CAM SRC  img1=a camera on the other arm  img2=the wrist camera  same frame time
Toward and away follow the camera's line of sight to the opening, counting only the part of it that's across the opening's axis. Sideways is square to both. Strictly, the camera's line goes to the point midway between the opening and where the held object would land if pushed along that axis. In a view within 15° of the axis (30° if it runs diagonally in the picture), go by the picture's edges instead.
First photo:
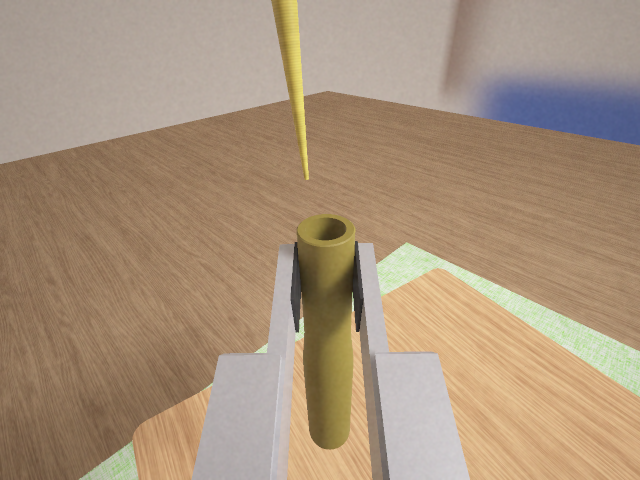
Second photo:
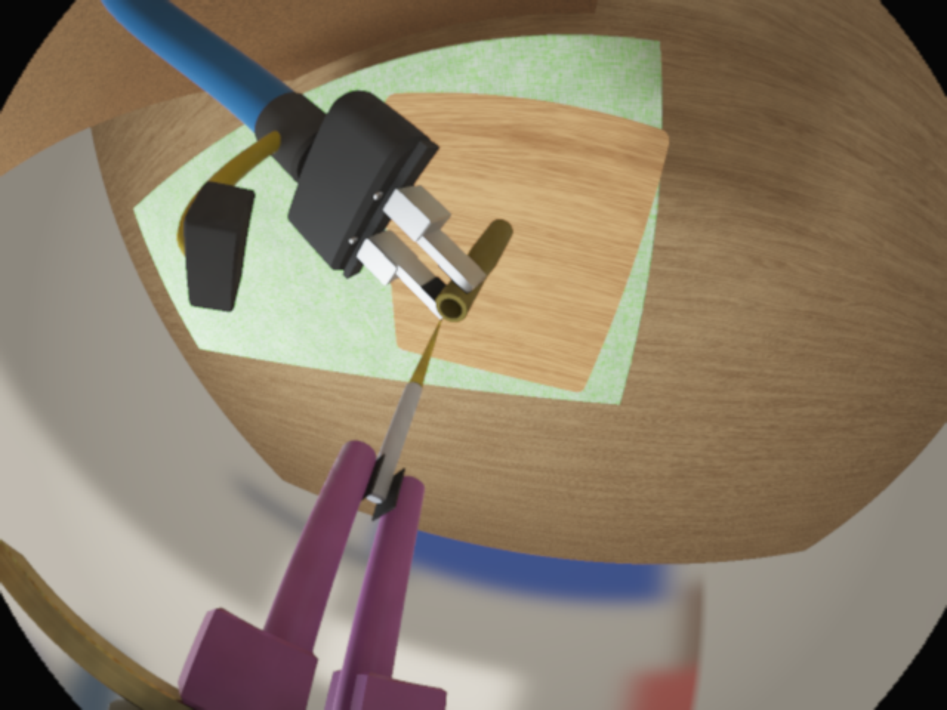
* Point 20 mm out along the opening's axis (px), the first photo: (324,167)
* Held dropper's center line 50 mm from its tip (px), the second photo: (410,398)
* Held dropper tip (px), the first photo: (306,179)
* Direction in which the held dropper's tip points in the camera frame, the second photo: [0.14, -0.64, 0.75]
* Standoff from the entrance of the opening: 17.6 mm
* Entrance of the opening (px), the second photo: (450,308)
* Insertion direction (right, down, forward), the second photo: [0.27, -0.63, 0.73]
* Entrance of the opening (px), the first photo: (325,228)
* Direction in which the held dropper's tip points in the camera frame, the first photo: [0.10, 0.86, 0.49]
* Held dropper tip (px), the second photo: (441,319)
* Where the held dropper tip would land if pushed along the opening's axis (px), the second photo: (453,300)
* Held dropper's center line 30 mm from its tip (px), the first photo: (291,54)
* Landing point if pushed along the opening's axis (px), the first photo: (309,232)

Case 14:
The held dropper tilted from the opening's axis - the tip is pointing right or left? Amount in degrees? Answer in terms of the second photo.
Left, 6°

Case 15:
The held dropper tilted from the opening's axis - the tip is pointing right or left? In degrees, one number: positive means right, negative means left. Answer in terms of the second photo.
-6

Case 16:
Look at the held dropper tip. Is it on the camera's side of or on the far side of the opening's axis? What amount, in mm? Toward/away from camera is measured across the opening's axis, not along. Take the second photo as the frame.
Camera's side, 5.3 mm

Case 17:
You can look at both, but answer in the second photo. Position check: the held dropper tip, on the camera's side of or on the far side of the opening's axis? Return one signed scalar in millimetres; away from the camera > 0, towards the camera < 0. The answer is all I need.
-5.3

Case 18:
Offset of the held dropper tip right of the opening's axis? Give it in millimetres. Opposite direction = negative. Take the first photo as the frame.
-5.1

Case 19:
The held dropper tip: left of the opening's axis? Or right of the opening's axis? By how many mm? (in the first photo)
Left, 5.1 mm

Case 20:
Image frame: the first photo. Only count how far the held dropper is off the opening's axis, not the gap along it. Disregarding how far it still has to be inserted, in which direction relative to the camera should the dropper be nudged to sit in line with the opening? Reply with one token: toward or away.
away

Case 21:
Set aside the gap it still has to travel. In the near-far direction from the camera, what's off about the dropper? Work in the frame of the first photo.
It's too near the camera.
